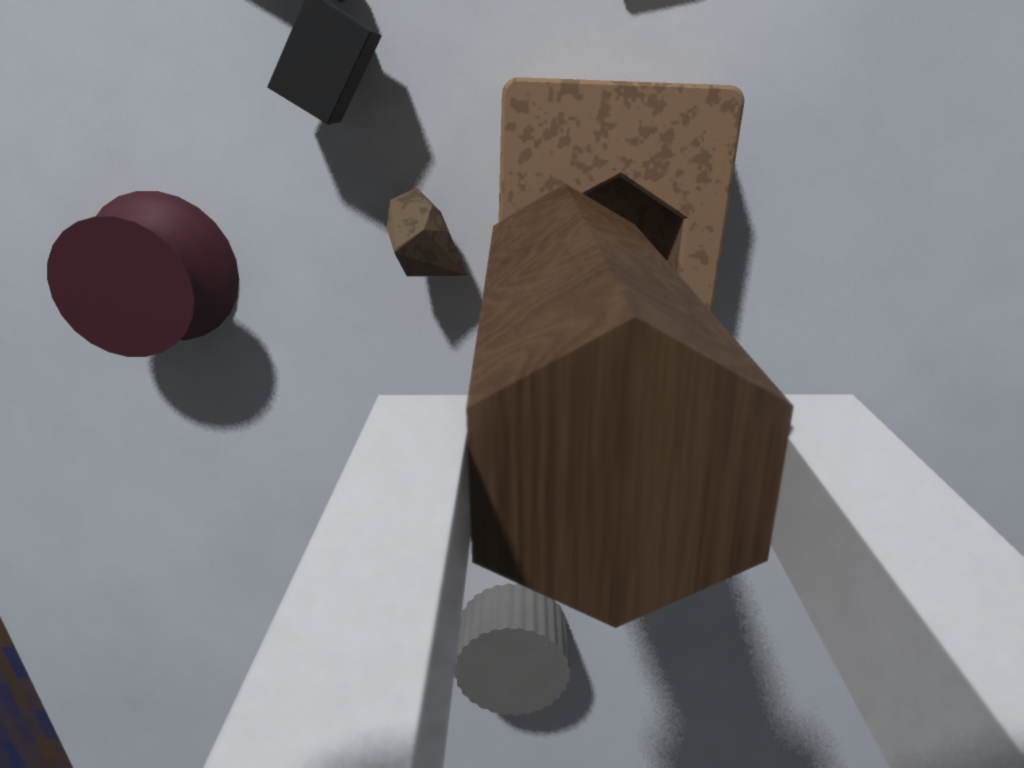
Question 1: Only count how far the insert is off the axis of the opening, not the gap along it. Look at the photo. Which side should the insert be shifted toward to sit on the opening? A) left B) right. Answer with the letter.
B

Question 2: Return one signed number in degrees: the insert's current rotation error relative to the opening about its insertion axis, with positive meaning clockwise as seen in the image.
-3

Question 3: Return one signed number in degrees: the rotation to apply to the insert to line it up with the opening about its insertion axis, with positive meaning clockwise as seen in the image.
3
